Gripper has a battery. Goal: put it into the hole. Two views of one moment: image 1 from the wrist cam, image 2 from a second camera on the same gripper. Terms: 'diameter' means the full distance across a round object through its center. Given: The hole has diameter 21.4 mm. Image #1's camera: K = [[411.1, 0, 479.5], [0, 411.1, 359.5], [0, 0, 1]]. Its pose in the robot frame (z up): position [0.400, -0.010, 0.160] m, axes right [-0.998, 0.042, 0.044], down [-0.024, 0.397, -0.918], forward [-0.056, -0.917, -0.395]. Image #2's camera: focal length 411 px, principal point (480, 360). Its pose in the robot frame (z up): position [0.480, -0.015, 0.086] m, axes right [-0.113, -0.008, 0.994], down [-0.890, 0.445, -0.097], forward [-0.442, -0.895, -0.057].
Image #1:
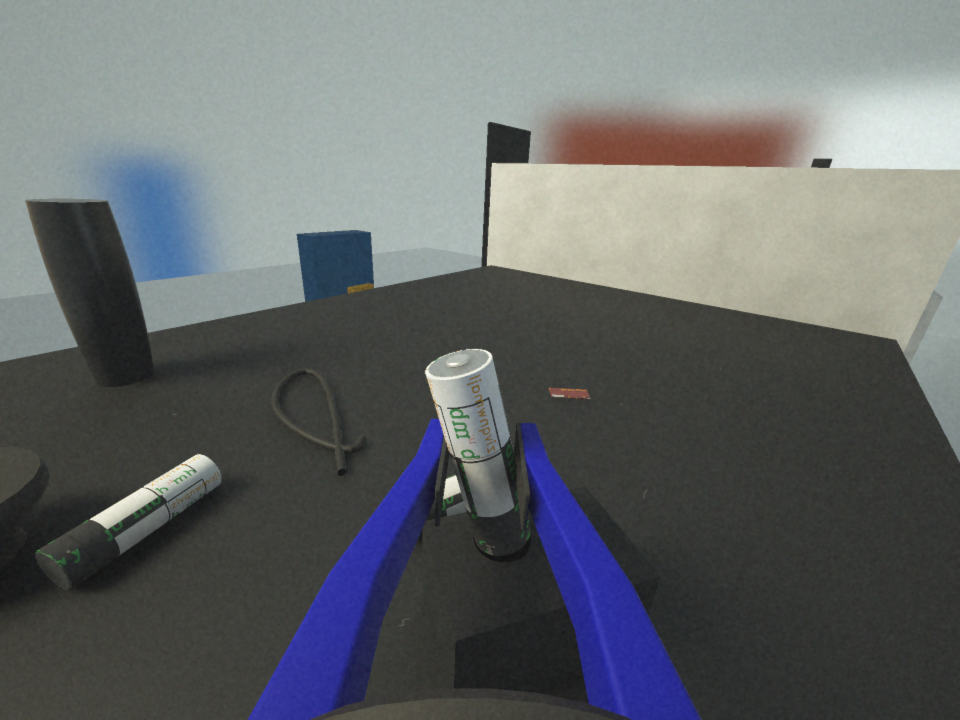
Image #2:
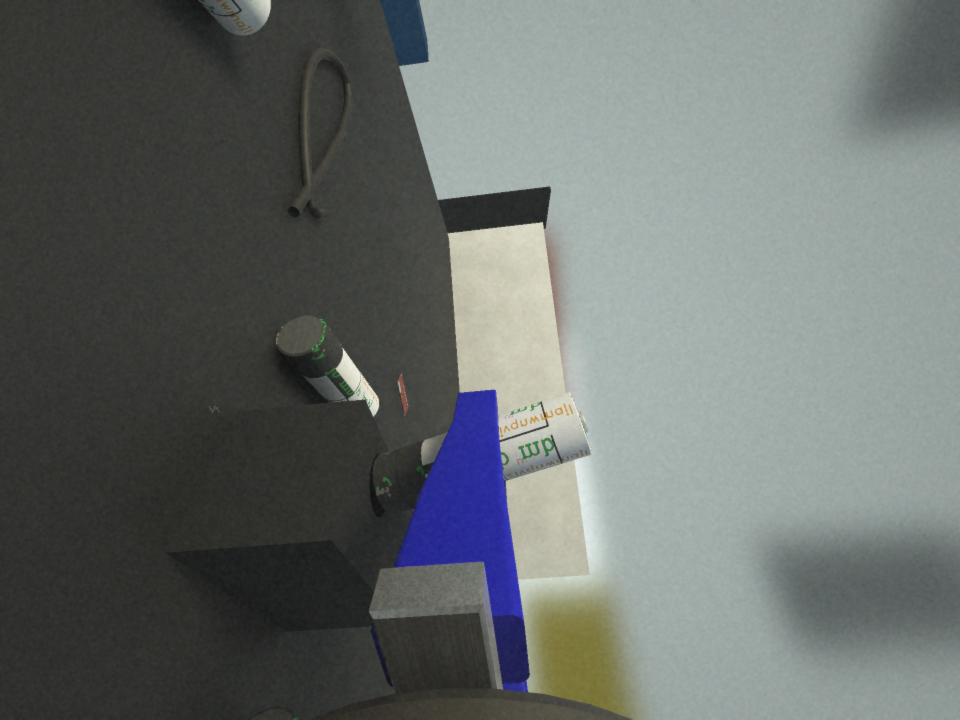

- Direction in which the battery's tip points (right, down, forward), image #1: [0.21, 0.90, 0.38]
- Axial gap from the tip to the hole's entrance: 2.6 mm
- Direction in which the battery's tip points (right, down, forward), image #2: [-0.93, 0.33, 0.15]
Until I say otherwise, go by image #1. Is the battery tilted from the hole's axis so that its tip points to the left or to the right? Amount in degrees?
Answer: Right, 15°
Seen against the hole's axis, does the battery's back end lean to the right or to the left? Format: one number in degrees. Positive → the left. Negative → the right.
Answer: 15
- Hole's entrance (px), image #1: (502, 538)
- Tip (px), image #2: (387, 484)
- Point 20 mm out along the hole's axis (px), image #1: (505, 495)
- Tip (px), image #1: (502, 532)
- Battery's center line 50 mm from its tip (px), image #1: (472, 418)
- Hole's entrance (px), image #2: (379, 484)
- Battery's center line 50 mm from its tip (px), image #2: (522, 441)
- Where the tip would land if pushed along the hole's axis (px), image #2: (379, 485)
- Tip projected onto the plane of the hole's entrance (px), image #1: (502, 538)
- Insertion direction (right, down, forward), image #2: [-0.99, 0.10, 0.06]
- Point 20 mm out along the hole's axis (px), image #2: (436, 480)
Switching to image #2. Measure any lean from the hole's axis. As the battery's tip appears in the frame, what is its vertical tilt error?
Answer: Tip tilted down
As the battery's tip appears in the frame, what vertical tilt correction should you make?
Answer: Tip tilted up
